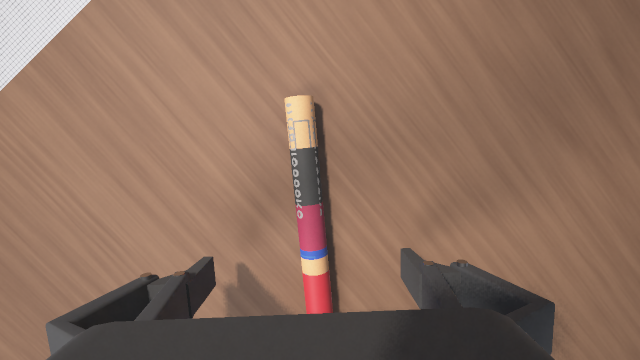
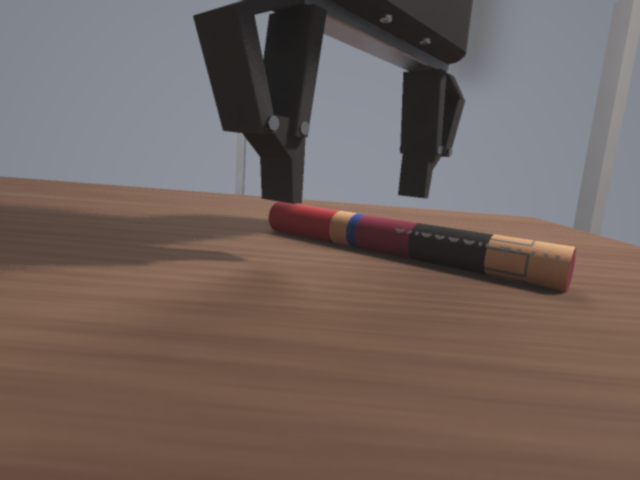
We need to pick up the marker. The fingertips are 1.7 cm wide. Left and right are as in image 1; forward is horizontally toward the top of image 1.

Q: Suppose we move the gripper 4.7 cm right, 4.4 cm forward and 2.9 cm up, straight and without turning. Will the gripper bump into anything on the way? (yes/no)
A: no

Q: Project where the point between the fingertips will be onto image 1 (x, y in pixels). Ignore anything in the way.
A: (415, 197)

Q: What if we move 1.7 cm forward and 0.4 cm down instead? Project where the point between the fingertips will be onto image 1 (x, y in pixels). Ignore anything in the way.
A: (307, 234)
